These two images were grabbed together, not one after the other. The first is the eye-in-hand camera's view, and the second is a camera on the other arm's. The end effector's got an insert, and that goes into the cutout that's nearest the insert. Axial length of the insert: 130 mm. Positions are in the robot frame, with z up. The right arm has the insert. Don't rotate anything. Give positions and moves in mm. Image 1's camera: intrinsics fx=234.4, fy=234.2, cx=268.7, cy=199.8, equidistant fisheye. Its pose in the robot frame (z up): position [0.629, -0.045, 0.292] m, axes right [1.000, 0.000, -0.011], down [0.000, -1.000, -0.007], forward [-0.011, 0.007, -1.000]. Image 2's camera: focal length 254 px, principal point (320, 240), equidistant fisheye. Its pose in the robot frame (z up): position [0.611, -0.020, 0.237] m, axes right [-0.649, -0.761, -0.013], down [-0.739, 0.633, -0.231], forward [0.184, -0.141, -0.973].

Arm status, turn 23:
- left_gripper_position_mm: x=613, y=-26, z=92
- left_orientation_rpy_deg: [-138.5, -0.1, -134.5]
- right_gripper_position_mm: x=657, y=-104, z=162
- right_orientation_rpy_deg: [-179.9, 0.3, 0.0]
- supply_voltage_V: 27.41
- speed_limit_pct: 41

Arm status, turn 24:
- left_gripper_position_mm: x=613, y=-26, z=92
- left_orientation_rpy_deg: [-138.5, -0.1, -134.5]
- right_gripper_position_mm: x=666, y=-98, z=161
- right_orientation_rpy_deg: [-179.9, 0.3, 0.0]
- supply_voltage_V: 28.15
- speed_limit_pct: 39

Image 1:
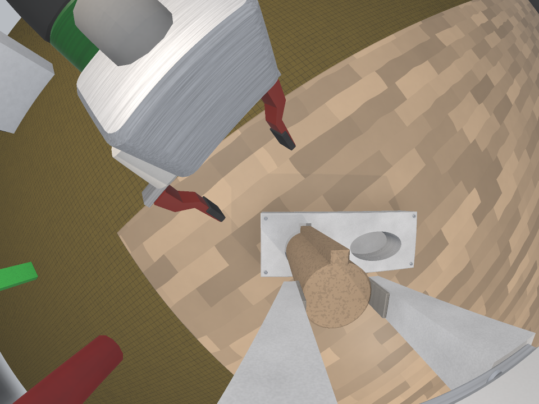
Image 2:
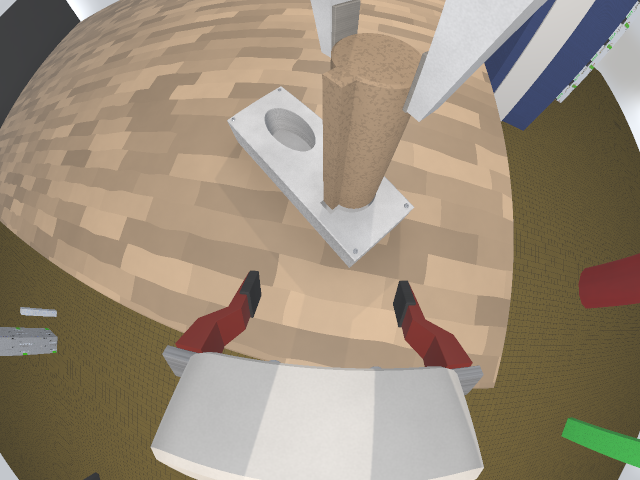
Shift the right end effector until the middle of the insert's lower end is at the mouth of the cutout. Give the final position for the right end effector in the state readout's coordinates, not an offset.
x=666, y=-97, z=159
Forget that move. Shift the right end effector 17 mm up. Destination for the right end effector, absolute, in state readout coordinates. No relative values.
x=666, y=-98, z=178
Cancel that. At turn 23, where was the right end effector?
x=657, y=-104, z=162
